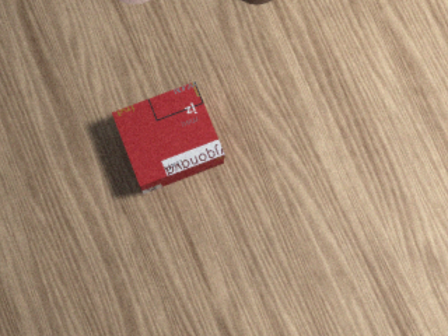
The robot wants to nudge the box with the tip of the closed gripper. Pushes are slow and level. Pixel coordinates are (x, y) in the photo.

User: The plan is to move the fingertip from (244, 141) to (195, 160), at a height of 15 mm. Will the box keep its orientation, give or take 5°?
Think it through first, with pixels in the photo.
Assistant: In the photo, it goes mostly left.
The center of mass is at (169, 138).
The push's line passes below the center of mass.
Pushing left, below the center of mass, turns it clockwise.
Answer: No.
